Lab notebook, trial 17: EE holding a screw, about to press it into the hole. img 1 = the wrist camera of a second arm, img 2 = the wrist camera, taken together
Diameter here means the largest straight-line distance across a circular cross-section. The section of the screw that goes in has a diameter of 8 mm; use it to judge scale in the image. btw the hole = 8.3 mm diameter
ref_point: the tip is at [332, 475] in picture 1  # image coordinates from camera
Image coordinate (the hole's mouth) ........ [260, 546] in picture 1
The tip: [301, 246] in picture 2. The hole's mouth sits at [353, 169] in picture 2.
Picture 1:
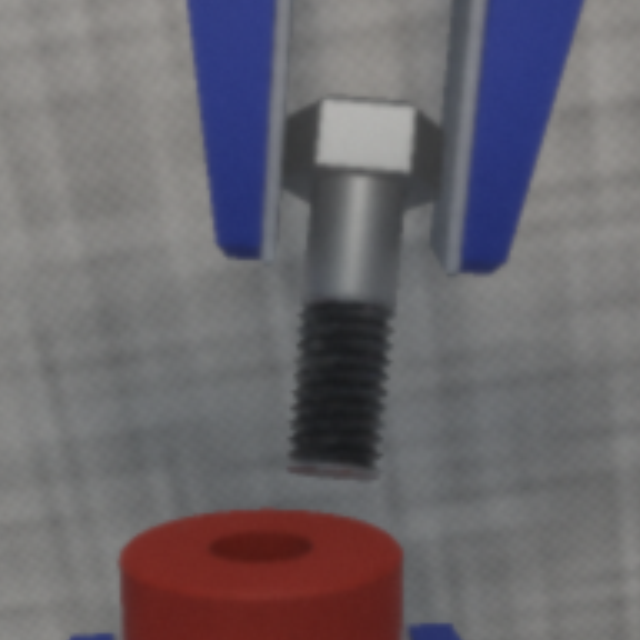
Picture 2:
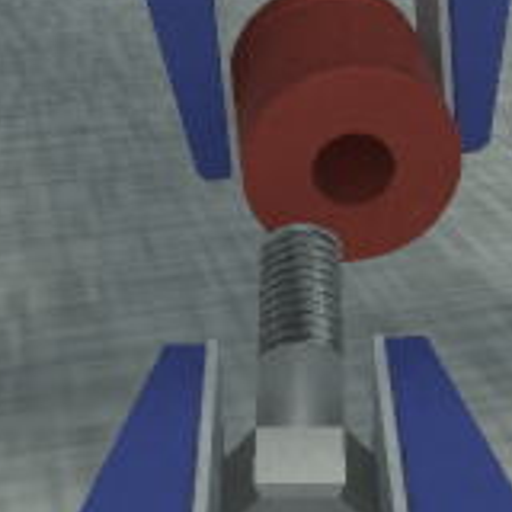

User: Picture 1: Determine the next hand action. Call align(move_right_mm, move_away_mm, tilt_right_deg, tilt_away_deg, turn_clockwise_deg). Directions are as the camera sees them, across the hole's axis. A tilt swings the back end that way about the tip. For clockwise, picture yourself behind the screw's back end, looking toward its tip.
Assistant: align(-5.7, -5.8, -6, -19, 0)
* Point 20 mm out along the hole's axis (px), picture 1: [255, 288]
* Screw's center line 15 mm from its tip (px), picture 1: [349, 293]
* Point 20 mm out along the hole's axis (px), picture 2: [385, 283]
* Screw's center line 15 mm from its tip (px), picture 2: [300, 378]
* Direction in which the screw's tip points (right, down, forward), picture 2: [-0.01, -0.74, 0.67]
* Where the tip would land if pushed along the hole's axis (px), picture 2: [297, 224]
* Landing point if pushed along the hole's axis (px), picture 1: [332, 524]
